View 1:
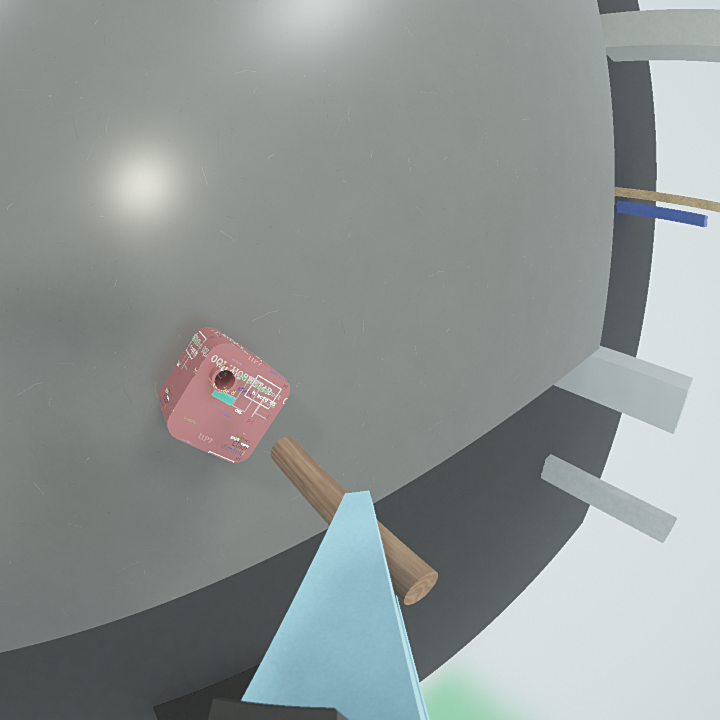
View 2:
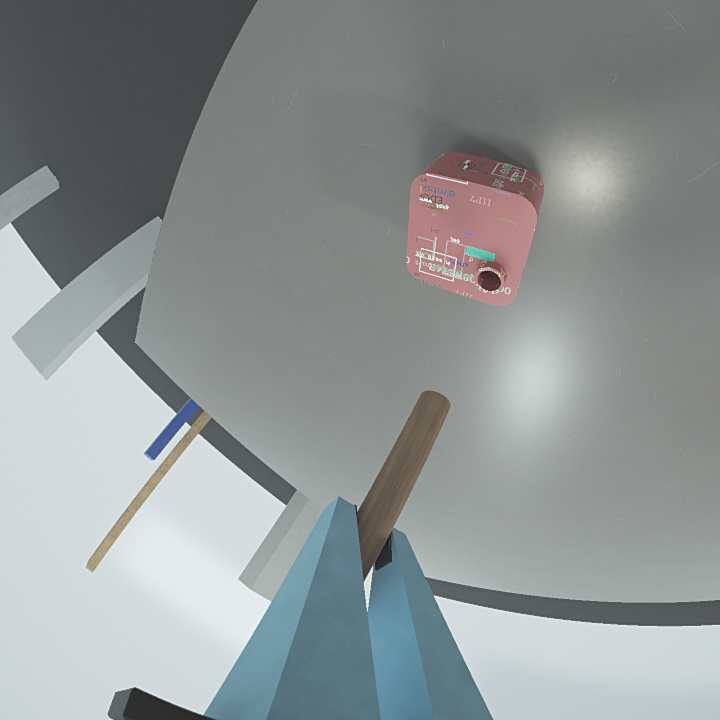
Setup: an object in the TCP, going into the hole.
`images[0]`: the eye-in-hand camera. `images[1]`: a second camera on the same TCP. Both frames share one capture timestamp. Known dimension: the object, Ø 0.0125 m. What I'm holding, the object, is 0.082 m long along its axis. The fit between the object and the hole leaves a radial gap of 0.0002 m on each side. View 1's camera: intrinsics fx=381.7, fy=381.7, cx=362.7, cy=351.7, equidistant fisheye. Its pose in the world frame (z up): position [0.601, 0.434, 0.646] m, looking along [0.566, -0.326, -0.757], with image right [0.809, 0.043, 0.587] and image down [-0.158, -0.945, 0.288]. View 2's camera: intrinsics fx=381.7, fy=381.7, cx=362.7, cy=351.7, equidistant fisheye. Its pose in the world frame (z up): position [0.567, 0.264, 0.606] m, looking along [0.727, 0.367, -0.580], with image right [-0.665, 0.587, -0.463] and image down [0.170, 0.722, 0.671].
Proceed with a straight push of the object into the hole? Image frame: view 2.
Yes. It's lined up and straight, so guide it straight in.

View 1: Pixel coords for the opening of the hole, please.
[224, 380]

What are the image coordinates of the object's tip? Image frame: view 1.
[284, 450]

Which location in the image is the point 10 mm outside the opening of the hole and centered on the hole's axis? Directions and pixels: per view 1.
[229, 386]

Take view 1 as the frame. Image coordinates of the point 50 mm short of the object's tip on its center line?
[353, 523]

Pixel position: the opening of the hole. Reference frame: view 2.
[489, 280]

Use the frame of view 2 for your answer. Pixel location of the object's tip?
[435, 401]

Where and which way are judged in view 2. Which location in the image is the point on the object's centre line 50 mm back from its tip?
[376, 518]

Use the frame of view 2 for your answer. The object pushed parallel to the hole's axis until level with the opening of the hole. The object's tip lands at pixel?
[488, 281]

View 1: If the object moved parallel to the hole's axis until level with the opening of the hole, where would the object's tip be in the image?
[225, 380]
